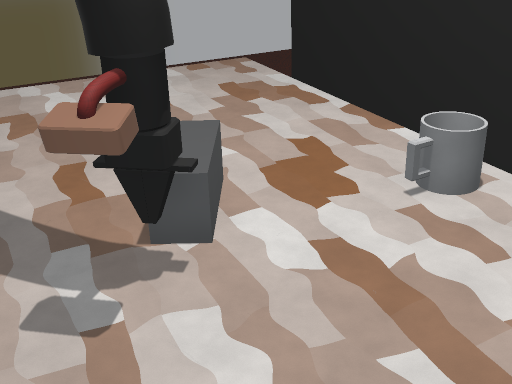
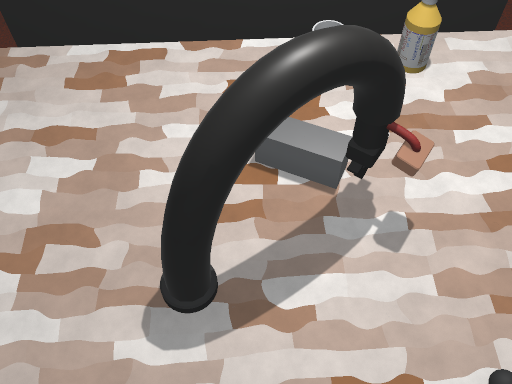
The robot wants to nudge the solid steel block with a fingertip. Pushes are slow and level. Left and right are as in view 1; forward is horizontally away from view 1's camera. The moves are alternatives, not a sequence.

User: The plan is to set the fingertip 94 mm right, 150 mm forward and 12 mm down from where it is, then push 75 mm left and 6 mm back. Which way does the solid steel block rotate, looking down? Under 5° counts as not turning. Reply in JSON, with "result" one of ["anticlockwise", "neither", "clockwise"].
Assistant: {"result": "anticlockwise"}

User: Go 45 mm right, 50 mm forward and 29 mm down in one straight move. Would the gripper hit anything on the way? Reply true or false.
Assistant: true

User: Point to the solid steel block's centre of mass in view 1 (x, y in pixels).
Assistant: (188, 176)
